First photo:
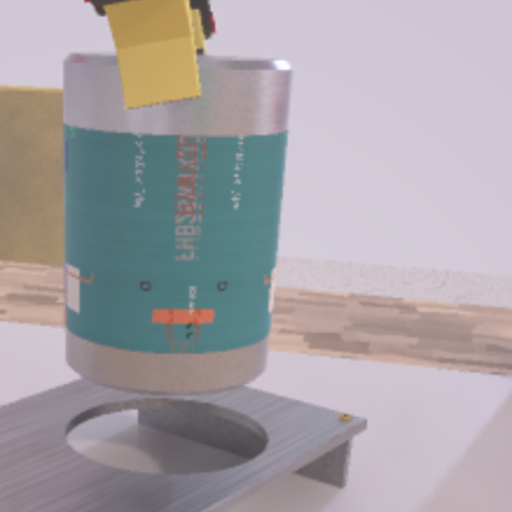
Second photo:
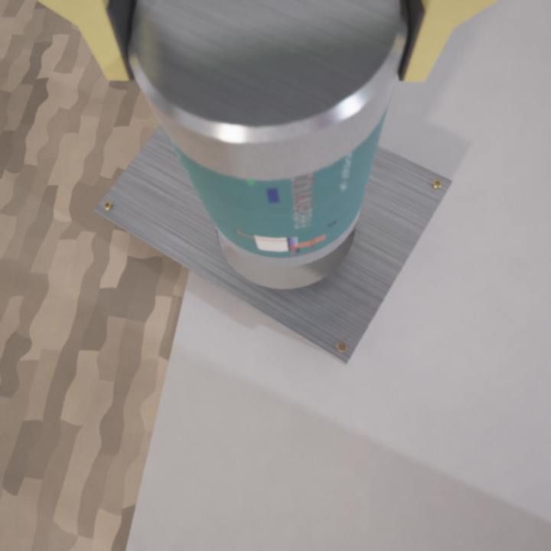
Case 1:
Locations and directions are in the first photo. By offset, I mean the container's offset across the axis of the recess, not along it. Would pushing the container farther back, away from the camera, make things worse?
Yes

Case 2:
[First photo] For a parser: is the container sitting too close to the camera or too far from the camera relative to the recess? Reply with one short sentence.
It is too far from the camera.

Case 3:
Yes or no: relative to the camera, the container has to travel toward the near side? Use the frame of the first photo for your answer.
Yes

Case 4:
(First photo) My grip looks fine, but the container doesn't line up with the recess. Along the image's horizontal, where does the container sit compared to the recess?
To the left of it.

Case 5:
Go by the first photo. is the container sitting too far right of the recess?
no

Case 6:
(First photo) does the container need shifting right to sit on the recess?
yes
